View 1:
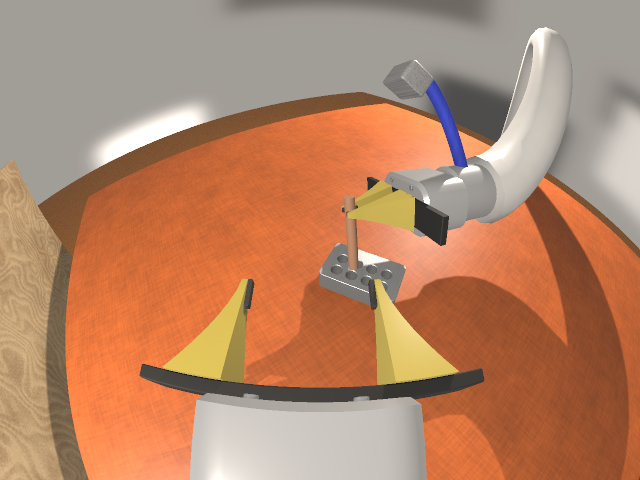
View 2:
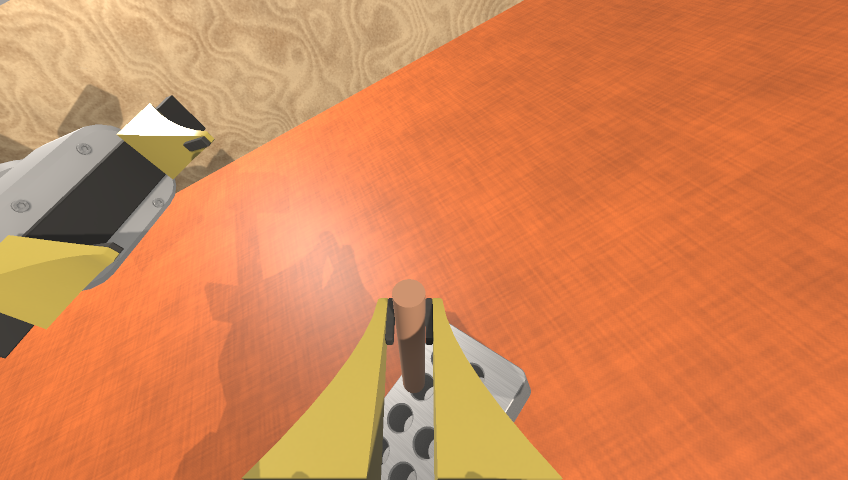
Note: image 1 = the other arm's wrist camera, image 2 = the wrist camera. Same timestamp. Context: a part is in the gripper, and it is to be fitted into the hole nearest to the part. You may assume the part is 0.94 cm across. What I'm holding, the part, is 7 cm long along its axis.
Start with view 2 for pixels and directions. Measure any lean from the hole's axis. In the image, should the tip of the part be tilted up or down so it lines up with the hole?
up
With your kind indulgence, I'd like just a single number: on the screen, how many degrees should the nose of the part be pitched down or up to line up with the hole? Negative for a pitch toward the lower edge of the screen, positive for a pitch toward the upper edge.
+2°
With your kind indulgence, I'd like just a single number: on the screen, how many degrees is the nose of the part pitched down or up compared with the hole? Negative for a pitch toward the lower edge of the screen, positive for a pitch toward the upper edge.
-2°
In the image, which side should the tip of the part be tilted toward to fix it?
Right
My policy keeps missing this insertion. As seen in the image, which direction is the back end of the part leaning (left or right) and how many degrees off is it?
Right, 19 degrees
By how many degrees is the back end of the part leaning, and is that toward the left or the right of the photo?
19°, toward the right.
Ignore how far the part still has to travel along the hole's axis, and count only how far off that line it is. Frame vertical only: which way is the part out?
Toward the bottom
